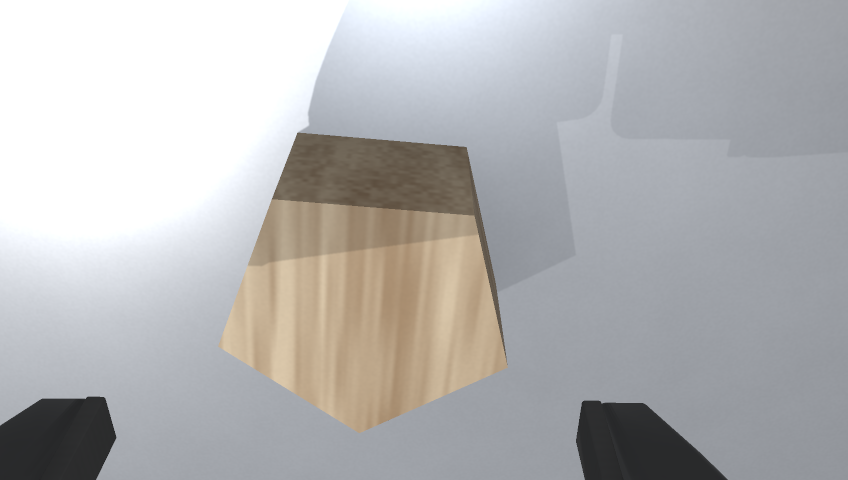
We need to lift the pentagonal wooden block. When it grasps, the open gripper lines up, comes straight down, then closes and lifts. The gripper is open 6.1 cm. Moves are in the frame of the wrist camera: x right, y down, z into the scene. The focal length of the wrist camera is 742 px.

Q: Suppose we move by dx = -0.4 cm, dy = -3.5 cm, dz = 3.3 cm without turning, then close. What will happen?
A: It's held firmly, and lifts cleanly.

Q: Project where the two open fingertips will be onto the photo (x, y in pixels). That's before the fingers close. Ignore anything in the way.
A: (168, 173) and (517, 176)

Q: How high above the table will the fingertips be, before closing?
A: 0.9 cm

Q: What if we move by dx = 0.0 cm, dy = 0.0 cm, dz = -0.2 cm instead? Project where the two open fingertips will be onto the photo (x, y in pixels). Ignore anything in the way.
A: (105, 419) and (581, 423)

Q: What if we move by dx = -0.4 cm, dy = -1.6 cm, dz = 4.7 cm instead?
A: (195, 276) and (509, 279)

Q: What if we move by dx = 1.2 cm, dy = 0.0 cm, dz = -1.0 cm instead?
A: (174, 437) and (696, 441)
